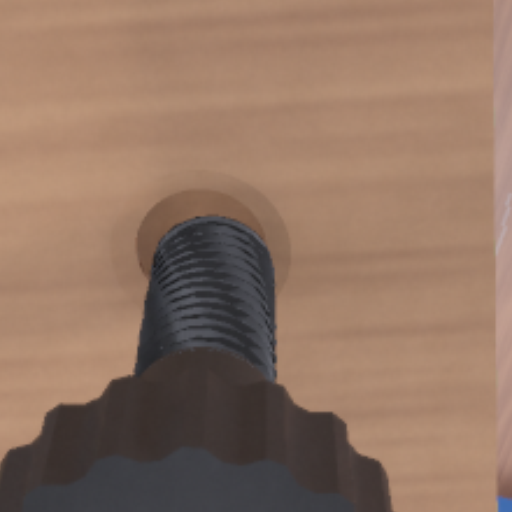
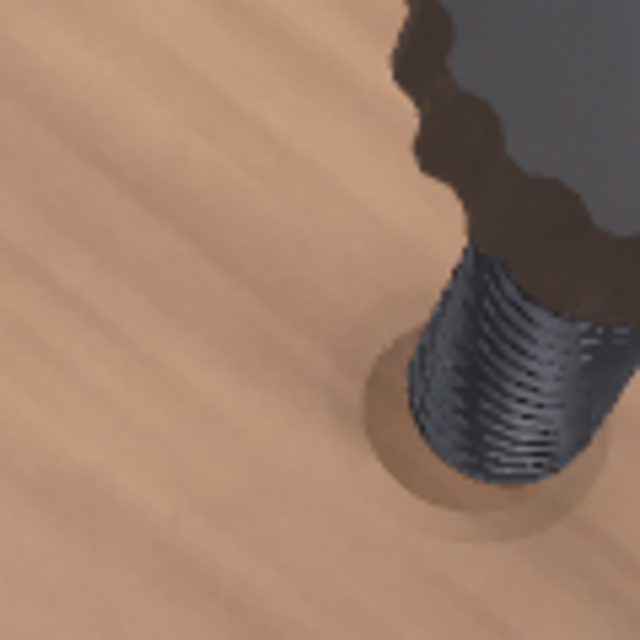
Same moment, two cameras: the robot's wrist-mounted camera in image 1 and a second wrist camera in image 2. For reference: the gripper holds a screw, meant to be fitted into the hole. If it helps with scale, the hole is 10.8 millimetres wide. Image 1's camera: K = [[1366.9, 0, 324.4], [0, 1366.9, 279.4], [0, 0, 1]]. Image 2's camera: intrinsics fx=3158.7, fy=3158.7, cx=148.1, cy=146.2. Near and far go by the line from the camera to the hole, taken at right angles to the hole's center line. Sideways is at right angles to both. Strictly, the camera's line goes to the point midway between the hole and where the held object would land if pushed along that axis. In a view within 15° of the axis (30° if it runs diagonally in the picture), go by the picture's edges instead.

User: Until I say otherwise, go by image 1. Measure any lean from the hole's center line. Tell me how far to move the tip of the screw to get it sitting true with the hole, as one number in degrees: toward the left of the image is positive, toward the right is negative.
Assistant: -2°

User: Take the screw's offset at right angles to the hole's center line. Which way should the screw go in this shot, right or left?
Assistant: It should go left.

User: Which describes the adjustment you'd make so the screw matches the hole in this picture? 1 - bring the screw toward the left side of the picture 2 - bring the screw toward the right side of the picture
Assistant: 1

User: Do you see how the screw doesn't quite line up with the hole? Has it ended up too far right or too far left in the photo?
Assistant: It's ended up too far right.
